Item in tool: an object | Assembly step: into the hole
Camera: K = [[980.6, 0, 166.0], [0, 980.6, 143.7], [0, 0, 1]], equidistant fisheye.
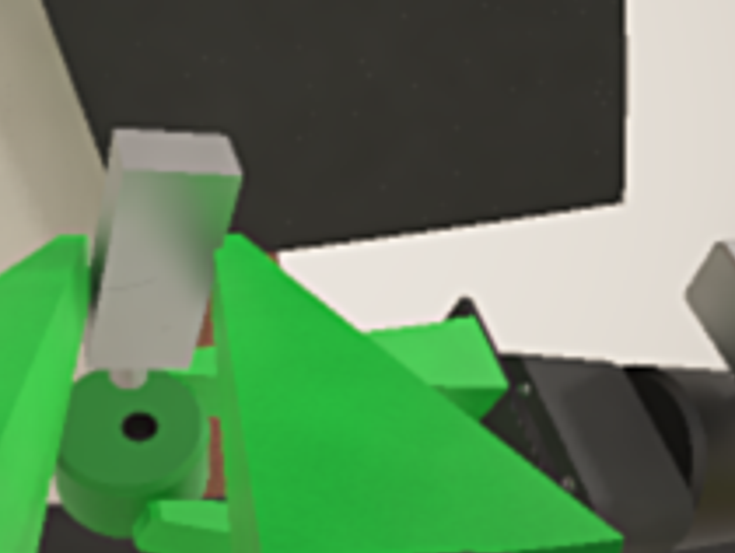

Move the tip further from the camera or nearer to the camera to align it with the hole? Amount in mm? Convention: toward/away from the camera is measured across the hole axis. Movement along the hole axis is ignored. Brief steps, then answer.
Tip at (127, 376), hole at (139, 426)
Gap along the axis ≈ 28.9 mm
Pushed straight in, it lands at (132, 455)
Its miss has a component of 28.9 px nearer to the camera
Scale that way ≈ 3.7 px/mm
Offset = 28.9 / 3.7 = 7.8 mm
Final answer: 7.8 mm further
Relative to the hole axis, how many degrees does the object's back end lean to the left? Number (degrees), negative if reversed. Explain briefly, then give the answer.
Tip at (127, 376)
50 mm back along its center line: (173, 168)
If it were straight, that would be at (115, 185)
The difference has a component of 59.7 px to the right
At about 6.12 px/mm, that's 59.7 / 6.12 = 9.8 mm
Its back end leans asin(9.8 / 50) = 11° that way, so its tip points to the left
Final answer: -11
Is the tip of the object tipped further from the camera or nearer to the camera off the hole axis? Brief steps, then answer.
If it were straight, the object would be seen about 38° from end-on
It's seen about 45° from end-on
Its back end leans 45 - 38 = 7° further from the camera, so its tip points nearer to the camera
Final answer: Nearer
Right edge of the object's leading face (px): (145, 378)
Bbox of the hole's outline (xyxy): [121, 411, 157, 441]
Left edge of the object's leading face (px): (109, 375)
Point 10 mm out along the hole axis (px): (138, 400)
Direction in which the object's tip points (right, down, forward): [-0.18, 0.83, 0.52]
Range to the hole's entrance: 22.2 cm
